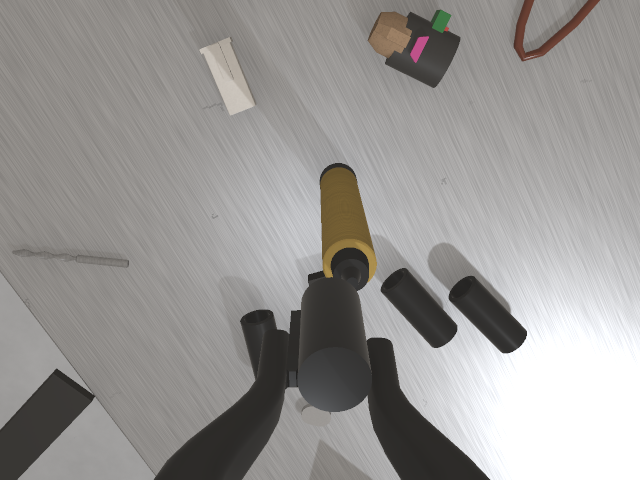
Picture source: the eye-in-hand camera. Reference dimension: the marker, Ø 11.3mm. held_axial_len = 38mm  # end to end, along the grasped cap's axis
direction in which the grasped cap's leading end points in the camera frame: [-0.01, -0.34, 0.94]
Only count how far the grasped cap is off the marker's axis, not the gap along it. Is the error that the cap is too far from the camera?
Yes
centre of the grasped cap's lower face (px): (330, 304)
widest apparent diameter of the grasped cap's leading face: 59 px
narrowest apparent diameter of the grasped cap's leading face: 53 px
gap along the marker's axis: 6.0 mm
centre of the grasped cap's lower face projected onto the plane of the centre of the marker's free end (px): (330, 294)
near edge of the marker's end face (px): (351, 277)
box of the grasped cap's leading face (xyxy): [301, 276, 360, 330]
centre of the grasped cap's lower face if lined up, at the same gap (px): (353, 292)
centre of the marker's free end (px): (352, 283)
